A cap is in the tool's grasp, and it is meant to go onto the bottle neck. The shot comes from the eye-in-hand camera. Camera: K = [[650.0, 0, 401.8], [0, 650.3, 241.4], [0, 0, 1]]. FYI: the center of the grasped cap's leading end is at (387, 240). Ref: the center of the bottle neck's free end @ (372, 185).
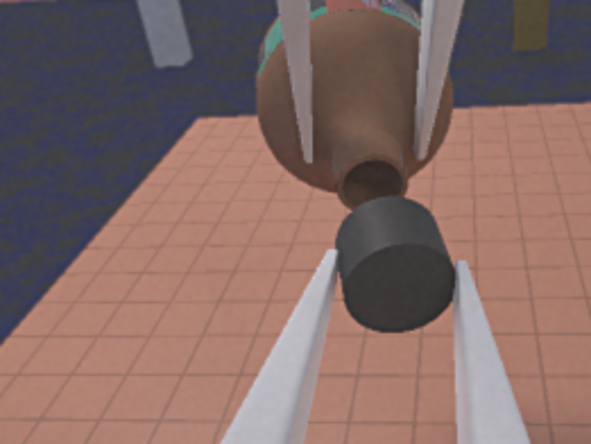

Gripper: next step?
Tilt the cap's rear end 4 degrees away from the camera, pivoting on its leading end. Shift the cap 0.9 mm left and 3.2 mm away from the camera. Then slide it straight on.
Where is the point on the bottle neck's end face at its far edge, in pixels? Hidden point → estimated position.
(378, 213)
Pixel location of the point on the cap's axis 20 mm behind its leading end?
(400, 289)
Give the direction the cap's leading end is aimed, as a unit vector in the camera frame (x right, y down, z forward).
[-0.17, -0.58, 0.80]
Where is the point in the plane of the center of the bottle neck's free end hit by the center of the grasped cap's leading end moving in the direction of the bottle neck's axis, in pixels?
(373, 176)
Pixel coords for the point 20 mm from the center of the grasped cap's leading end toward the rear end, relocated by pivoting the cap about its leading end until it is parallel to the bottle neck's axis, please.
(398, 293)
